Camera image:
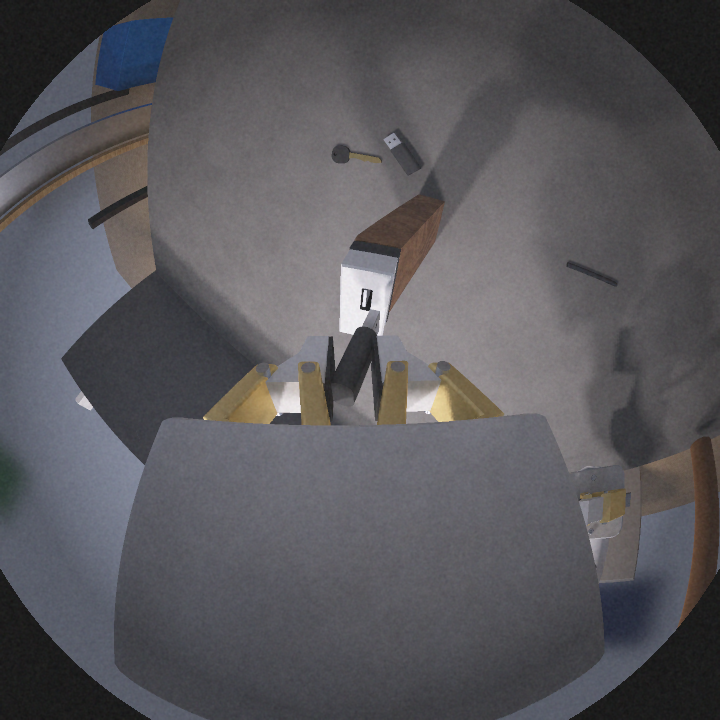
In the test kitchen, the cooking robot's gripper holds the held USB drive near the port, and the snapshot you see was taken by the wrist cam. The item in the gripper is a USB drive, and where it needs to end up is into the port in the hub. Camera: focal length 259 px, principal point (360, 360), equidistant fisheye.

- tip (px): (374, 320)
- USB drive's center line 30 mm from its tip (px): (351, 373)
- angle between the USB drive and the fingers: 21.3 deg
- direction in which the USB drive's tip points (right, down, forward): [0.32, -0.74, 0.60]
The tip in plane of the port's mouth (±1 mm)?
no
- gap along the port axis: 8.5 mm
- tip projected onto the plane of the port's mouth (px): (378, 308)
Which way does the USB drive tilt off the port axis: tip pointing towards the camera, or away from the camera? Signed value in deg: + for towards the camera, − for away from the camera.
1.8
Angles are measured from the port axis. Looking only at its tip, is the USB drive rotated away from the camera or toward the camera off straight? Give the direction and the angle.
Toward the camera, 1.8°
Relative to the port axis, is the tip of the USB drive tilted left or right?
right
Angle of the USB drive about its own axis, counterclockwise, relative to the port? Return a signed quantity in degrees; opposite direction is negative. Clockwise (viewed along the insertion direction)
4.4
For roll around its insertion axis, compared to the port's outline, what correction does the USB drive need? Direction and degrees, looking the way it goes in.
Clockwise 4.4°
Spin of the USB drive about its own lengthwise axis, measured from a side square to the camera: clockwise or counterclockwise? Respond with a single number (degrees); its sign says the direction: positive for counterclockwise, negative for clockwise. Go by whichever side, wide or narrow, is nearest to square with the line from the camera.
15.7
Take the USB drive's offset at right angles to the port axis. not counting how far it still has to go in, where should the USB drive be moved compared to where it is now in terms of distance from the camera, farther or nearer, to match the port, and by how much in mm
nearer, 2.3 mm
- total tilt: 5.2 deg
